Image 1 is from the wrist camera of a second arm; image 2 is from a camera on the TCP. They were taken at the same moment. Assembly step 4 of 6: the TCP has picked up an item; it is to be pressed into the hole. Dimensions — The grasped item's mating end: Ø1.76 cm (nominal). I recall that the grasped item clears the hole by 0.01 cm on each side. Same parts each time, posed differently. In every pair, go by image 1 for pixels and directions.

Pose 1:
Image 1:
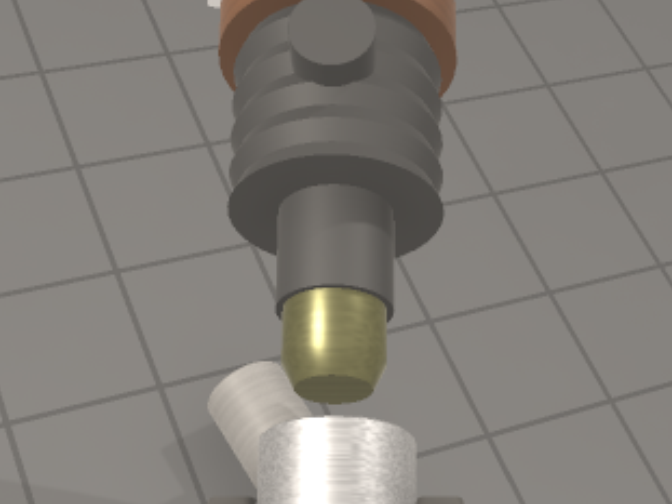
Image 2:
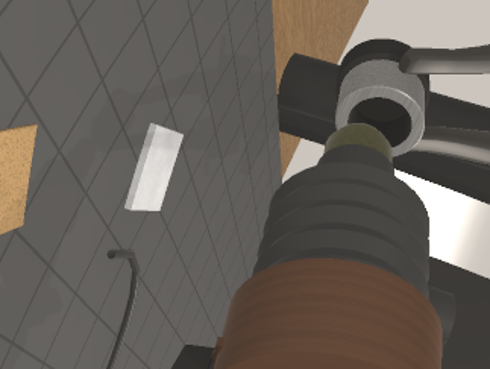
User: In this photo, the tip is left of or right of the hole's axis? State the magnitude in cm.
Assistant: 0.1 cm left
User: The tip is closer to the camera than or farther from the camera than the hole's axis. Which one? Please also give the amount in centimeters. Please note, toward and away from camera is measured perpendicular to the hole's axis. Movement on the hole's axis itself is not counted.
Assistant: 0.5 cm farther
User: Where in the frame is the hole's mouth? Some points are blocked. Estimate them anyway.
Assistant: (337, 441)
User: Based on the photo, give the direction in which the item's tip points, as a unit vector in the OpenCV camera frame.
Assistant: [0.00, 0.95, -0.30]
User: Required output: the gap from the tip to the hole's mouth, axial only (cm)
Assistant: 1.1

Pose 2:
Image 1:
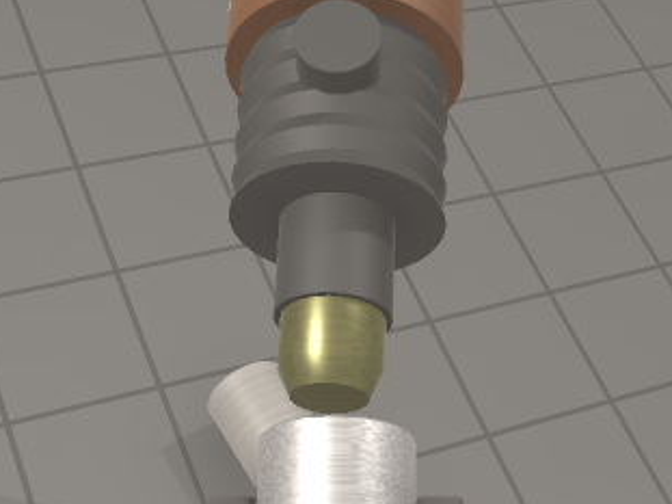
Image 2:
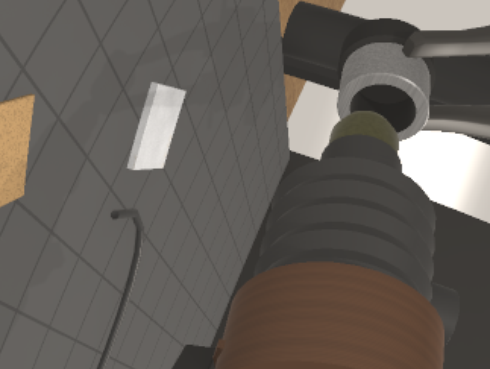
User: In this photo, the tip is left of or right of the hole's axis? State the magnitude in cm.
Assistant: 0.1 cm left
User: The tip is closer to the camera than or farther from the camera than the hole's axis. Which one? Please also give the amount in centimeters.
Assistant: 0.4 cm farther
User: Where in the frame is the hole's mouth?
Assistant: (337, 441)
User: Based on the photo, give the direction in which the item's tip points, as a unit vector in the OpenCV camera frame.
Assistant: [-0.03, 0.95, -0.32]
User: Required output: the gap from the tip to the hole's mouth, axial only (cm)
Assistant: 0.9

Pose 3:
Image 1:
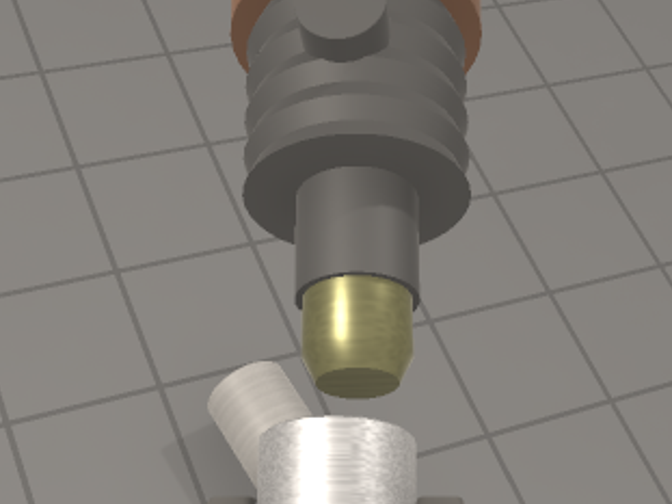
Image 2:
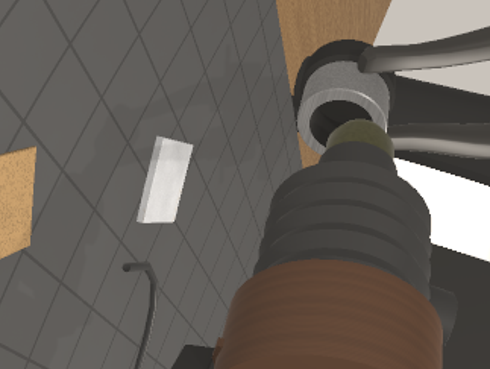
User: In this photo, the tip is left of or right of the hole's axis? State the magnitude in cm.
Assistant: 0.3 cm right
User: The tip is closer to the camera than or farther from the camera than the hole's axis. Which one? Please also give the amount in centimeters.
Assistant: 0.5 cm closer
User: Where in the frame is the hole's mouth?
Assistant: (337, 441)
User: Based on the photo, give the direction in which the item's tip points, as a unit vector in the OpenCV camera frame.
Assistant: [0.01, 0.95, -0.30]
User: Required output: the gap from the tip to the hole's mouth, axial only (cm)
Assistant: 0.8

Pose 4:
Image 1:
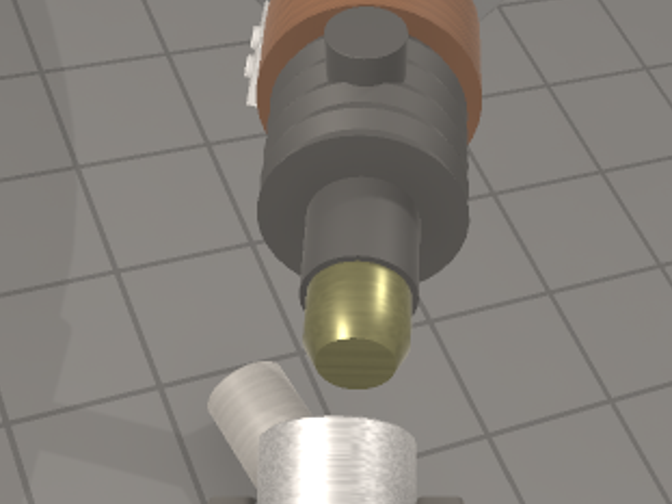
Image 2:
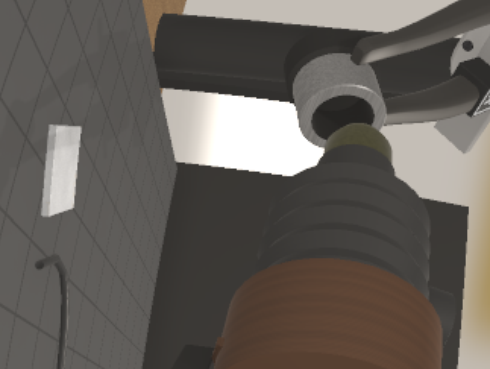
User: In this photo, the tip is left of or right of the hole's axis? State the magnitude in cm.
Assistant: 0.3 cm right
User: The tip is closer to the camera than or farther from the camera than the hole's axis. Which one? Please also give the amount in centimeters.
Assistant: 0.2 cm closer
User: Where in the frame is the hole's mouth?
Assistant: (337, 441)
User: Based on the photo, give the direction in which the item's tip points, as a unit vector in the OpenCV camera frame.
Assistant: [-0.03, 0.83, -0.55]
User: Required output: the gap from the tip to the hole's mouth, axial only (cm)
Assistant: 1.2

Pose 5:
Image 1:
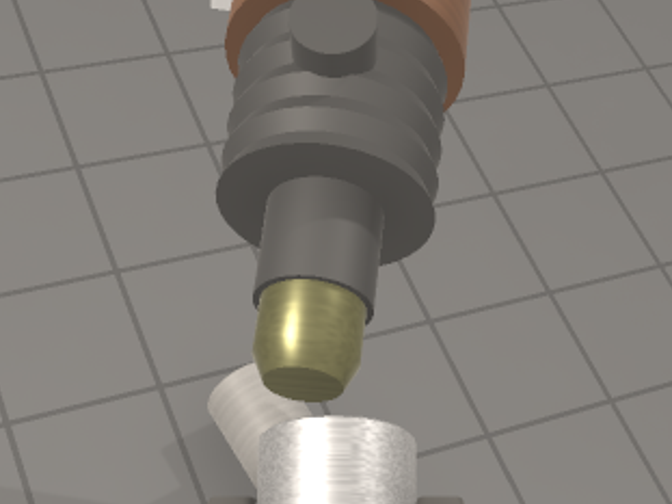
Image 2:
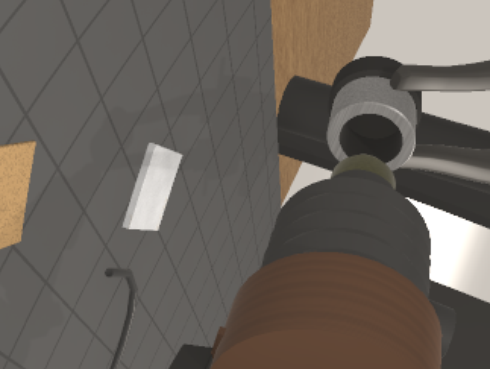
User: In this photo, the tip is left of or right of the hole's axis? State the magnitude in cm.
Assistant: 0.6 cm left
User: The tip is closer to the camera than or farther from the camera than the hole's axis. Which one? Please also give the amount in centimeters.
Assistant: 0.1 cm closer
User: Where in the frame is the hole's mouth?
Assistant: (337, 441)
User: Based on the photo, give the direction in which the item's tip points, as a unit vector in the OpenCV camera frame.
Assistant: [-0.09, 0.93, -0.35]
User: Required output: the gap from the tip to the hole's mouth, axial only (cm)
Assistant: 0.9
